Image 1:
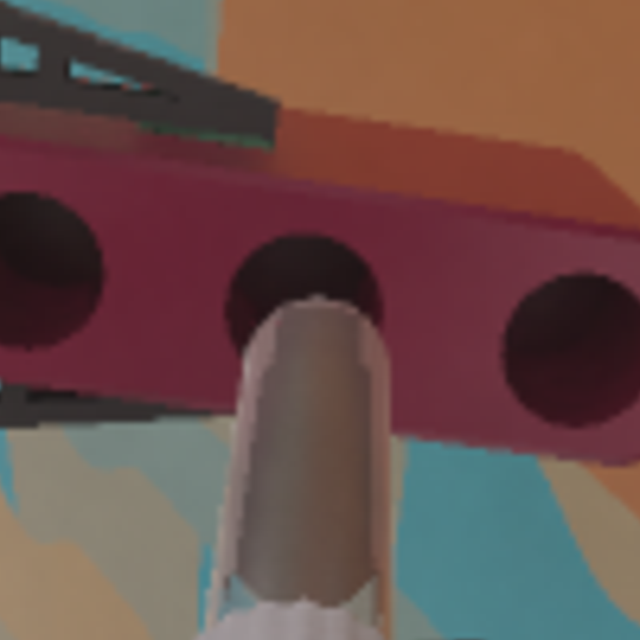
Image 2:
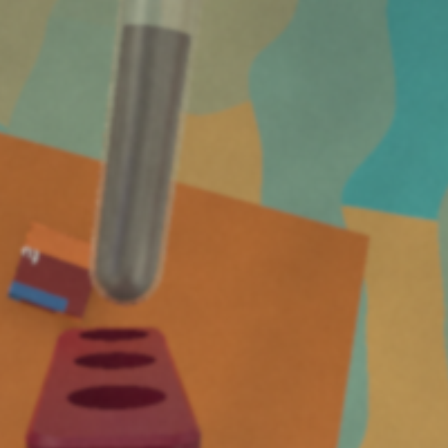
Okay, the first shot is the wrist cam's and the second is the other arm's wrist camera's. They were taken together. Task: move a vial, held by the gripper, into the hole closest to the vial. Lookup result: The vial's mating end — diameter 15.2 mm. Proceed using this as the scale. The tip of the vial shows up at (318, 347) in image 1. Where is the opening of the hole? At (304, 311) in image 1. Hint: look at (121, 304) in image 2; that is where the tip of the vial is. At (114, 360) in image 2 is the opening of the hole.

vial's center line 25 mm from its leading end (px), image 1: (312, 435)
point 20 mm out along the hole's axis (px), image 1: (306, 347)
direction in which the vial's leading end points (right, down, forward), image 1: [0.02, -0.43, 0.90]
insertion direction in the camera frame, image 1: [-0.02, -0.29, 0.96]
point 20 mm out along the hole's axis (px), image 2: (112, 263)
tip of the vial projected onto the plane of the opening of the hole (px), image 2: (122, 358)
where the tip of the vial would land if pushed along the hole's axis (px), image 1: (316, 327)
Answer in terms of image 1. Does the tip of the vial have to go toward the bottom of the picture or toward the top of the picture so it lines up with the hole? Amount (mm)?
2 mm up
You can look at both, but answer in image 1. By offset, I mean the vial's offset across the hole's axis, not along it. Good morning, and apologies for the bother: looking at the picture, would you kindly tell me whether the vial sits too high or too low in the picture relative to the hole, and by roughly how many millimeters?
Too low, by 2 mm
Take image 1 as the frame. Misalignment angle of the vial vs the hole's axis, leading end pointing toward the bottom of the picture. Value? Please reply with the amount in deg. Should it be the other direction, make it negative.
-8
